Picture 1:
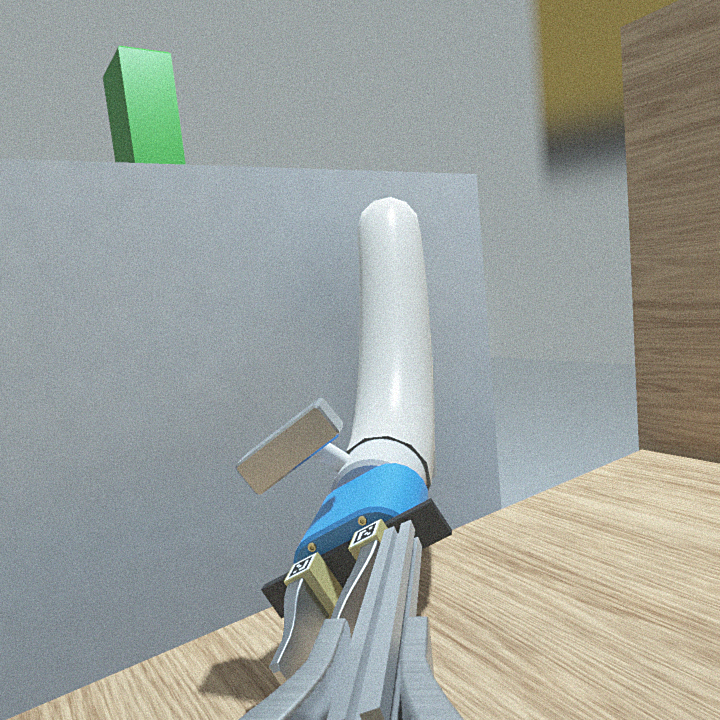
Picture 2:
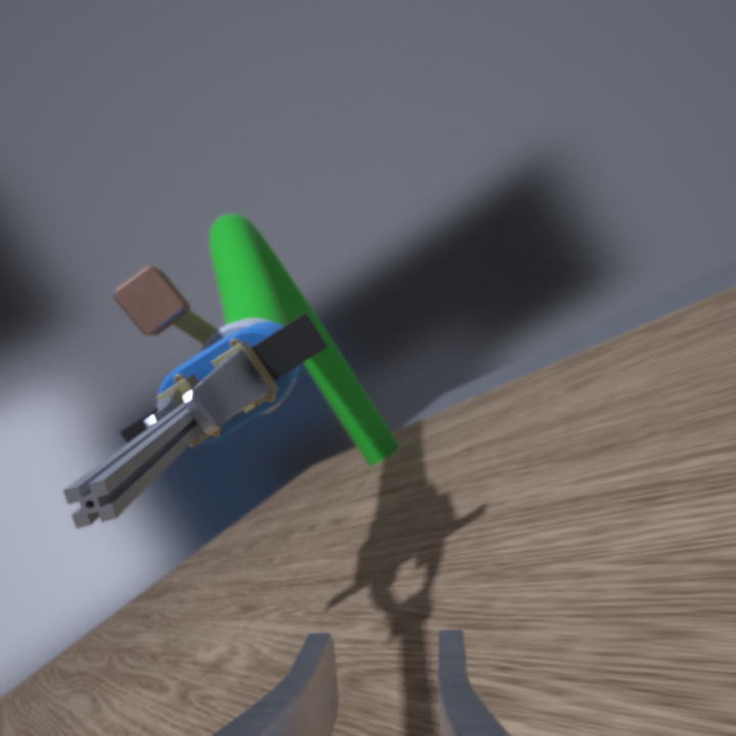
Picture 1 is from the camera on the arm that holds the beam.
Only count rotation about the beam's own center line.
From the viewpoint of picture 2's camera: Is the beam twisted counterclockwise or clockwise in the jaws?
Clockwise
